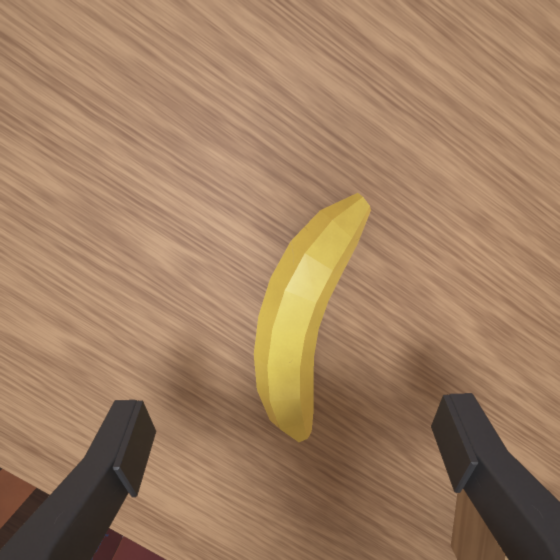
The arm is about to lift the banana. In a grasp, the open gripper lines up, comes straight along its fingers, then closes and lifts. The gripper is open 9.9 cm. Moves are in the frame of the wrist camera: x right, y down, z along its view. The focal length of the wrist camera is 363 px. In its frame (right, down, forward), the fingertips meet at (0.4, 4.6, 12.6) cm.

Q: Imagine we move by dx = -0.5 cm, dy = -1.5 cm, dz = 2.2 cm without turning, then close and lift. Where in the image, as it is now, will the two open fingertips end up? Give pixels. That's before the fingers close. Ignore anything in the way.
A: (157, 358) and (401, 353)

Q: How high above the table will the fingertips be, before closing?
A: 3.1 cm

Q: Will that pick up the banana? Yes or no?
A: No

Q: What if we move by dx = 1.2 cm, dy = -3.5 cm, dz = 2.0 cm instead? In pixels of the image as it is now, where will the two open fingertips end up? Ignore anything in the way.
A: (196, 310) and (443, 304)

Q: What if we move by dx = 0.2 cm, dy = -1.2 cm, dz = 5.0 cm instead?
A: (190, 352) and (395, 348)
